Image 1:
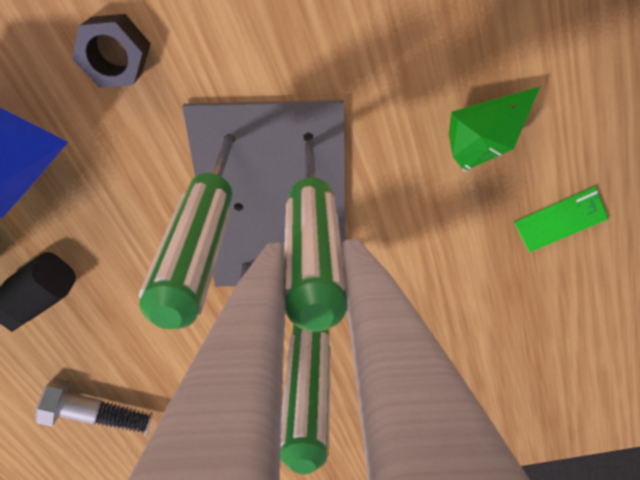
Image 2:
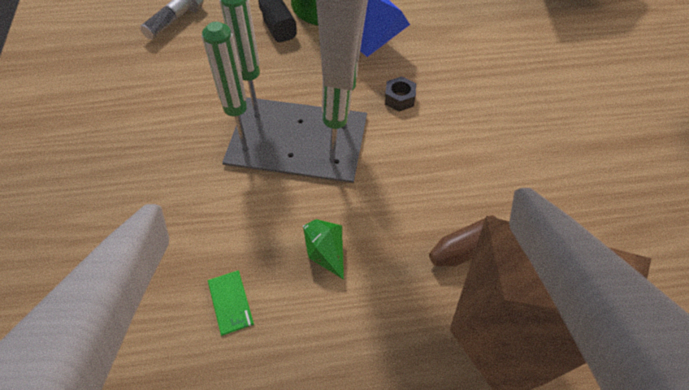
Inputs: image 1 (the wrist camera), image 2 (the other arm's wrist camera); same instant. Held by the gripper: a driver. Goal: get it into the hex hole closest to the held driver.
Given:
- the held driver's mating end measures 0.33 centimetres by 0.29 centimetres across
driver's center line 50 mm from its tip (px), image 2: (335, 106)
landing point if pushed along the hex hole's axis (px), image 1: (309, 144)
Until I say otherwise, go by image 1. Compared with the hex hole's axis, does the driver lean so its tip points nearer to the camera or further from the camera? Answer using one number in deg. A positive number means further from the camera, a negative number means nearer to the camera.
4
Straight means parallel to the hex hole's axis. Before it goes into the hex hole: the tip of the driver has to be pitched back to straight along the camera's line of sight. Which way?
Toward the lens
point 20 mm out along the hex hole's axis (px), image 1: (305, 165)
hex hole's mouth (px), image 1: (308, 137)
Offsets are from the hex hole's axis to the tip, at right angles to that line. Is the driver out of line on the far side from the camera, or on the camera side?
On the far side from the camera, 2.7 mm.
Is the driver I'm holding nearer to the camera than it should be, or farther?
It's farther than it should be.
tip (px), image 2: (331, 160)
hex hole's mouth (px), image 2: (336, 161)
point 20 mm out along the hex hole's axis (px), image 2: (336, 139)
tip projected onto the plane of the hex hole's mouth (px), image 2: (331, 160)
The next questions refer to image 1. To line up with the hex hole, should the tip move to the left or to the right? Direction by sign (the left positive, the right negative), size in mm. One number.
0.4
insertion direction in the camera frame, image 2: [0.00, 0.55, 0.83]
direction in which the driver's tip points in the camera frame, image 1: [-0.03, -0.52, 0.85]
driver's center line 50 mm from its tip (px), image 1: (312, 215)
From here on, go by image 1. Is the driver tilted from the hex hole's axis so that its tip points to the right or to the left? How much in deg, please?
left, 3°
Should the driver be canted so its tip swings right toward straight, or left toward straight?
Right
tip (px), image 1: (309, 145)
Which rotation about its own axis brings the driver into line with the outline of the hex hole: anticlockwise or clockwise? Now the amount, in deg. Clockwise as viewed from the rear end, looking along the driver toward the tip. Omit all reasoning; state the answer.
0°
